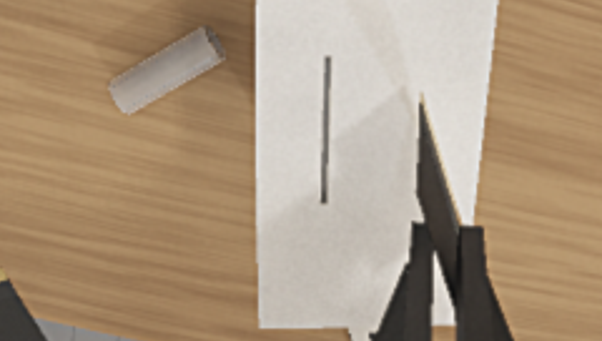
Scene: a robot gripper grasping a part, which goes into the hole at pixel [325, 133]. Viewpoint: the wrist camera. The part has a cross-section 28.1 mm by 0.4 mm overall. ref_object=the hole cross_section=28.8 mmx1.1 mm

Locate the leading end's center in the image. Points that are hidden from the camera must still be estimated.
(444, 167)
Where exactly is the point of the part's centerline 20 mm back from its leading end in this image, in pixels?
(444, 230)
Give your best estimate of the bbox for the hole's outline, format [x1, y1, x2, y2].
[320, 57, 331, 203]
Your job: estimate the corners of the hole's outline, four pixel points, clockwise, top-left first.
(324, 57), (331, 57), (326, 203), (320, 203)
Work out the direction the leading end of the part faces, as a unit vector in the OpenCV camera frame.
[-0.01, -0.41, 0.91]
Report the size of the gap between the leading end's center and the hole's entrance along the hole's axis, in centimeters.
0.90
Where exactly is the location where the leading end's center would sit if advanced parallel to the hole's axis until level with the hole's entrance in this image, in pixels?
(436, 139)
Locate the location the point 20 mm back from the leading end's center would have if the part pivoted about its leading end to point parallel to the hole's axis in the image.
(463, 237)
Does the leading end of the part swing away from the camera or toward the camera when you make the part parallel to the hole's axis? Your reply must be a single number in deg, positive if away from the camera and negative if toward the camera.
-5
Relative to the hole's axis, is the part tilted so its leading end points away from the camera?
Yes
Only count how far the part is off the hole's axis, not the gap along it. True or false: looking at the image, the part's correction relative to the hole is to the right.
False
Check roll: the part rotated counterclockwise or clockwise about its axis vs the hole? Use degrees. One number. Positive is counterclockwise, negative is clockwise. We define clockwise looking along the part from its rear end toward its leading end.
19
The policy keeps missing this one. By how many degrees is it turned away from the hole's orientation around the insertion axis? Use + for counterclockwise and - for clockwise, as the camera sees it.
19°
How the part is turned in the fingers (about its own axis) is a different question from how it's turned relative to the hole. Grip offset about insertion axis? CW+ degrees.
-20°
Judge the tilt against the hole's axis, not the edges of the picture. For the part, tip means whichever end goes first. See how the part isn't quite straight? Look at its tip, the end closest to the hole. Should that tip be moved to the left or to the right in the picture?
Left
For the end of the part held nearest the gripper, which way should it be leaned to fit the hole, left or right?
right
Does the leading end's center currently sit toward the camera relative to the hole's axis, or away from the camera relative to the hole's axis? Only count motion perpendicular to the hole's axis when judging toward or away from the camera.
Away
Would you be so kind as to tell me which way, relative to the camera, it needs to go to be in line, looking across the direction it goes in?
Toward the camera
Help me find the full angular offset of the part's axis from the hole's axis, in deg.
9
